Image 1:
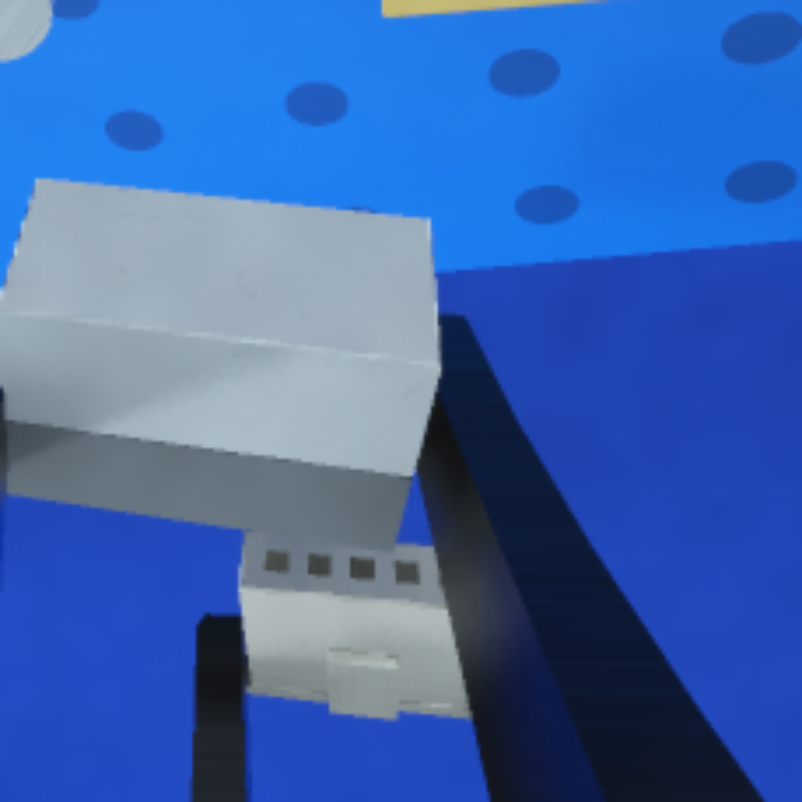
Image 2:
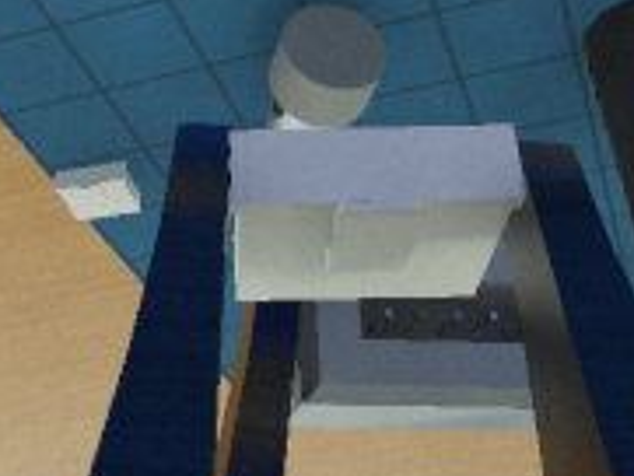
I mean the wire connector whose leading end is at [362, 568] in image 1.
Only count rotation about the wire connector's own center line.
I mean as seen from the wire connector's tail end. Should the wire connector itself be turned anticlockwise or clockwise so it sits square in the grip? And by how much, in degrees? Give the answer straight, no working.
5° clockwise
